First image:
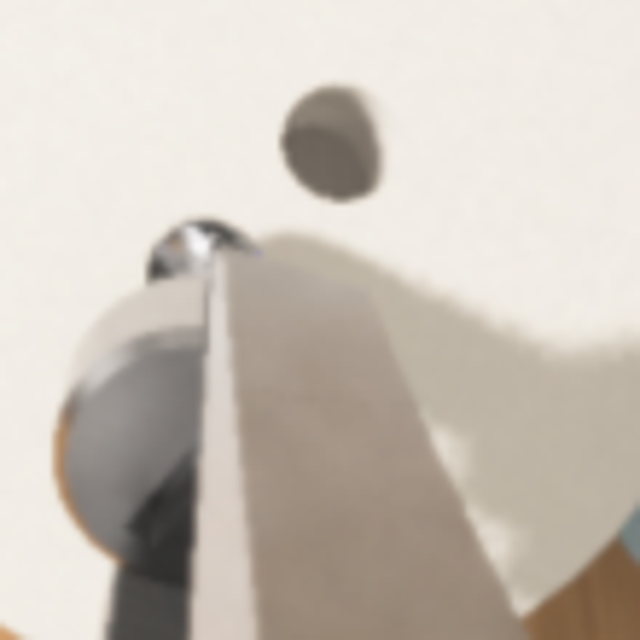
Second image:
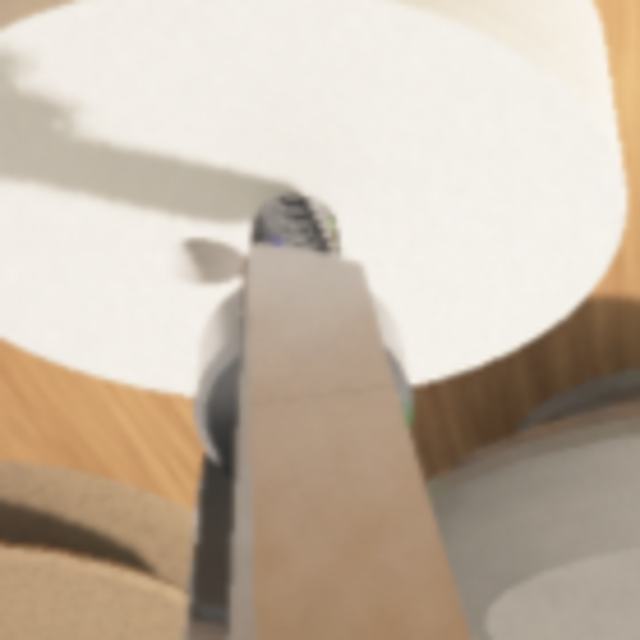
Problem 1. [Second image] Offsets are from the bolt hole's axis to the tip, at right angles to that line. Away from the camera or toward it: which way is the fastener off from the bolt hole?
toward
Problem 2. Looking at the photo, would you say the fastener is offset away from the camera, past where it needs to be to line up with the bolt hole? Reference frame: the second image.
No
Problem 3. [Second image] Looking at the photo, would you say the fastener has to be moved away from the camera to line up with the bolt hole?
Yes
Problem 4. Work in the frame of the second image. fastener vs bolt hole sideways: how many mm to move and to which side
12.3 mm, left
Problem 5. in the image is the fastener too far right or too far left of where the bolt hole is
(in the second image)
too far right
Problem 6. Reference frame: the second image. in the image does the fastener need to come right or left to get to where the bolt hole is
left
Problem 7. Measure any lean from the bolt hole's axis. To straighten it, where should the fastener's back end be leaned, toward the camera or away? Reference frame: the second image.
It should be leaned away from the camera.
